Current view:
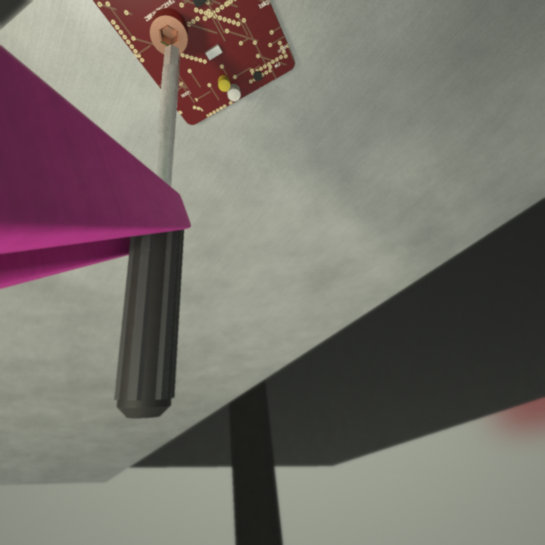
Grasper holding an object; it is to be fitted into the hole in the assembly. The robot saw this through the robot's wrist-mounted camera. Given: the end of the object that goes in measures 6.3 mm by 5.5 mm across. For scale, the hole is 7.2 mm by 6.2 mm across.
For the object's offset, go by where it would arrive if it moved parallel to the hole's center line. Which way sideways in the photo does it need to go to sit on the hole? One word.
left

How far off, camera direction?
2 mm too far from the camera.

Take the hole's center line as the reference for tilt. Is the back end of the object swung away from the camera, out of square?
Yes
